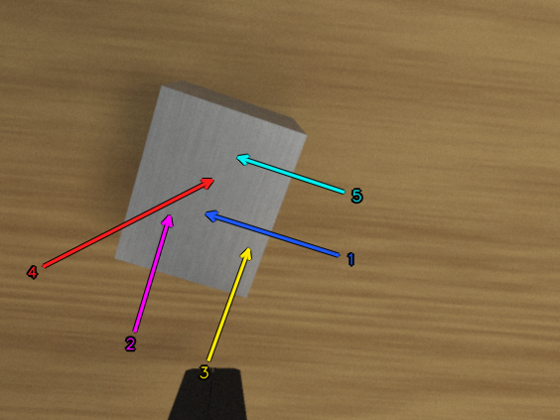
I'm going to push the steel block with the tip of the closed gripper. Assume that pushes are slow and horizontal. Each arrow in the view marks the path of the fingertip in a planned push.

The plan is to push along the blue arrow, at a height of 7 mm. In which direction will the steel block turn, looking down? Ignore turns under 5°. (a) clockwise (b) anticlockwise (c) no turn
a
